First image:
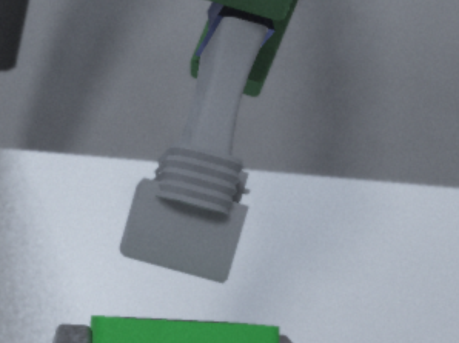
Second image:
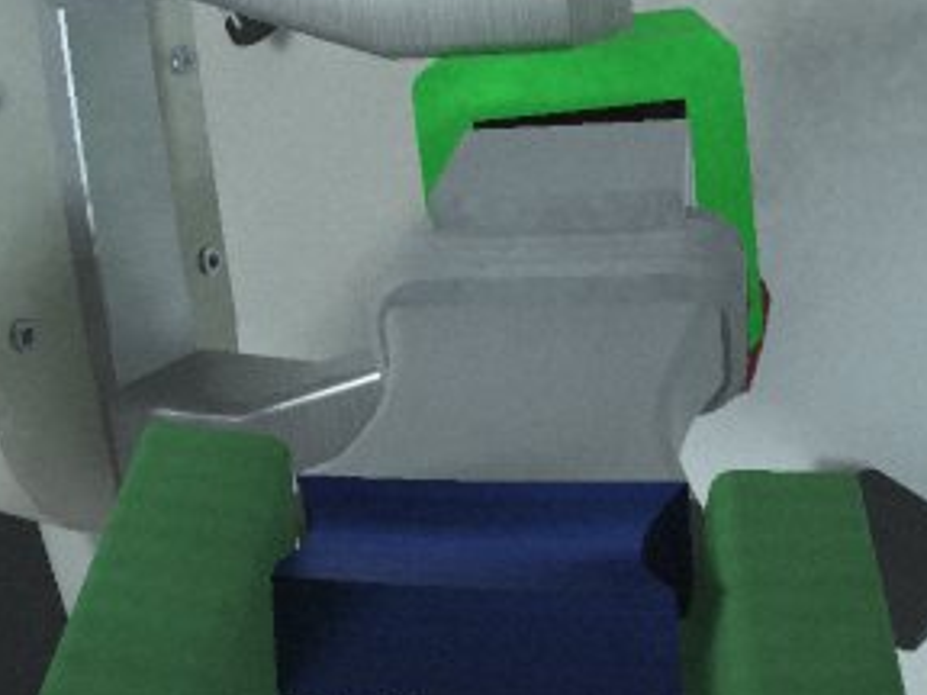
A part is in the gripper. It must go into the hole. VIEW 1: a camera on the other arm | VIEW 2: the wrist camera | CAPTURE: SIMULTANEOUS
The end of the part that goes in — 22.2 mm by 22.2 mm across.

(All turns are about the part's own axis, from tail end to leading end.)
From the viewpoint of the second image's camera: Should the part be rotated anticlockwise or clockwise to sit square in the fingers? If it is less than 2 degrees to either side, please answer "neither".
clockwise
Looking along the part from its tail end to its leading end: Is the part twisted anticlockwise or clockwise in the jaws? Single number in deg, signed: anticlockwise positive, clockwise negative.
+11
